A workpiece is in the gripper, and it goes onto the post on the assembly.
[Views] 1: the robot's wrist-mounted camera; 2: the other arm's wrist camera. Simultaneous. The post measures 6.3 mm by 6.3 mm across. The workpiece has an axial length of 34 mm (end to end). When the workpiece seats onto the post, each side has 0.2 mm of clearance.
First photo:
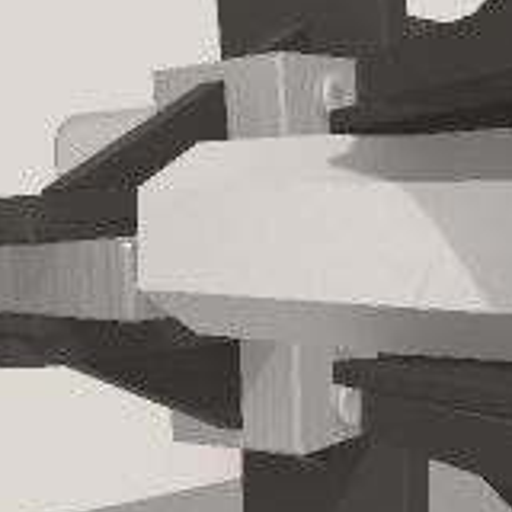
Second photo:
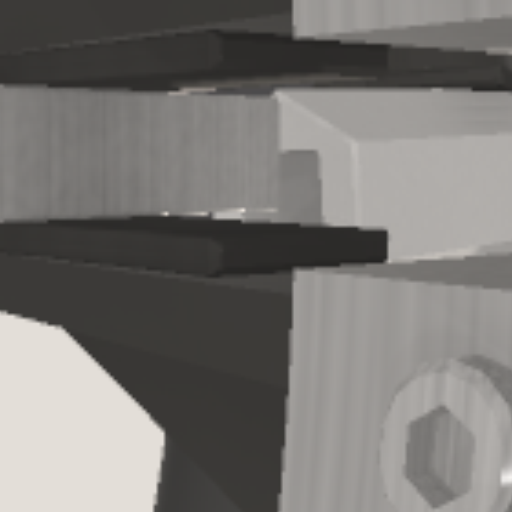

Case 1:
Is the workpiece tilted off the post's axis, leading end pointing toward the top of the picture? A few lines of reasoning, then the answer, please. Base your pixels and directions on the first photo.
Leading end at [195, 237]
20 mm back along its center line: [415, 242]
If it were straight, that would be at [399, 233]
The difference has a component of 8.9 px toward the bottom of the picture
At about 15.91 px/mm, that's 8.9 / 15.91 = 0.6 mm
Its rear end leans asin(0.6 / 20) = 2° that way, so its leading end points toward the top of the picture
Answer: Yes

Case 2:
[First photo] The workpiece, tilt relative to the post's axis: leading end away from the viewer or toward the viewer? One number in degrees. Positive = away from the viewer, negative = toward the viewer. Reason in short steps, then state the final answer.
Leading end at [195, 237]
20 mm back along its center line: [415, 242]
If it were straight, that would be at [399, 233]
The difference has a component of 17.0 px away from the viewer
At about 9.96 px/mm, that's 17.0 / 9.96 = 1.7 mm
Its rear end leans asin(1.7 / 20) = 5° that way, so its leading end points toward the viewer
Answer: -5

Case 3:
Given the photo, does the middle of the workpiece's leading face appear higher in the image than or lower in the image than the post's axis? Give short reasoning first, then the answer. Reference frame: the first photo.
Leading end at [195, 237], post at [160, 278]
Gap along the axis ≈ 5.7 mm
Pushed straight on, it lands at [148, 238]
Its miss has a component of 40.0 px toward the top of the picture
Scale that way ≈ 12.64 px/mm
Offset = 40.0 / 12.64 = 3.2 mm
Answer: Higher

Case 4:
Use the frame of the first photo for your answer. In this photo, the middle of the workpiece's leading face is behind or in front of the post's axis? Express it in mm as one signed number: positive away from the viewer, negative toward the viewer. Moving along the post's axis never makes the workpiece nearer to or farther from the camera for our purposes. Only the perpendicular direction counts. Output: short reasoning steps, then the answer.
Leading end at [195, 237], post at [160, 278]
Gap along the axis ≈ 5.7 mm
Pushed straight on, it lands at [148, 238]
Its miss has a component of 12.2 px toward the viewer
Scale that way ≈ 9.9 px/mm
Offset = 12.2 / 9.9 = 1.2 mm
Answer: -1.2

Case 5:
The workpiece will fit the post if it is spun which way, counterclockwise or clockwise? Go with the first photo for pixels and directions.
counterclockwise

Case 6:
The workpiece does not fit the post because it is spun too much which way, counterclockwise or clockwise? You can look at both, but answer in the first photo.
clockwise
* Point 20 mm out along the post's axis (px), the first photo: [346, 282]
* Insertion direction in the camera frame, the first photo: [-0.51, 0.02, 0.86]
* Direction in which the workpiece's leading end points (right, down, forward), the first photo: [-0.58, -0.01, 0.81]
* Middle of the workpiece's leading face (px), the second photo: [281, 206]
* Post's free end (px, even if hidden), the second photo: [241, 153]
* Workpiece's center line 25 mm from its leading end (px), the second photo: [481, 186]
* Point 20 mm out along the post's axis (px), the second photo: [403, 153]
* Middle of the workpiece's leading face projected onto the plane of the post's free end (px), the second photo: [227, 208]
